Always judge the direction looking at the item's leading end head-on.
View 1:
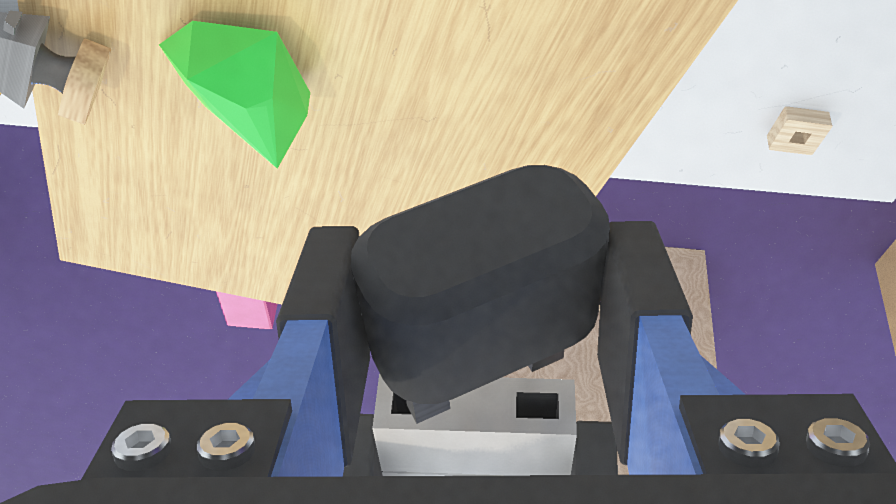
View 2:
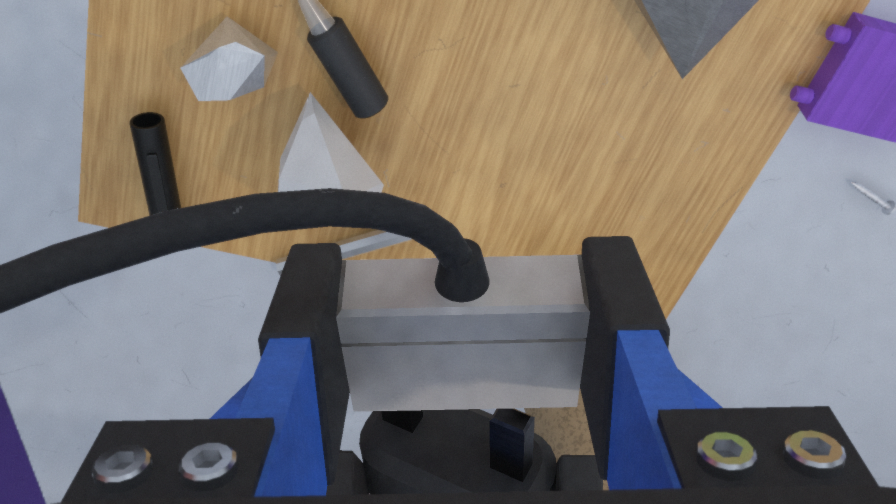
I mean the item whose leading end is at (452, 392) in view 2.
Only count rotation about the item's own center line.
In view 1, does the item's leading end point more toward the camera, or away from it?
Away
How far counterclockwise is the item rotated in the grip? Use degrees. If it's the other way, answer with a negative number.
-26
